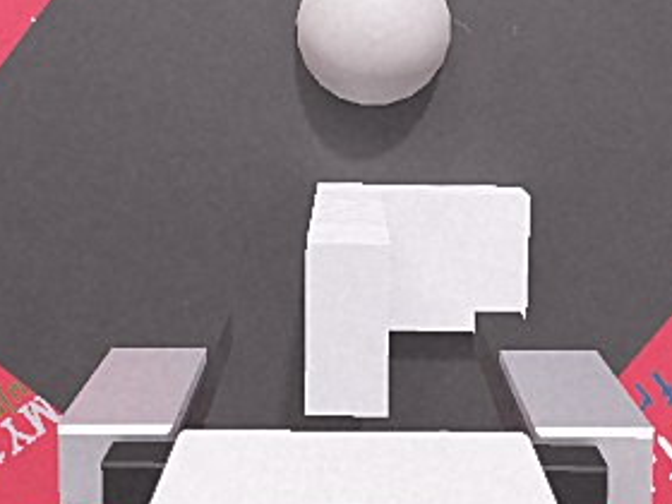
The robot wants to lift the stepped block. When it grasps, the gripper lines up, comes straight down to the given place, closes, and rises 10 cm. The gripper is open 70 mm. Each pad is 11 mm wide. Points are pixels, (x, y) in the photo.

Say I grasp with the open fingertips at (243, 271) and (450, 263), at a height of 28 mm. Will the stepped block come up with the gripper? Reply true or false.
true
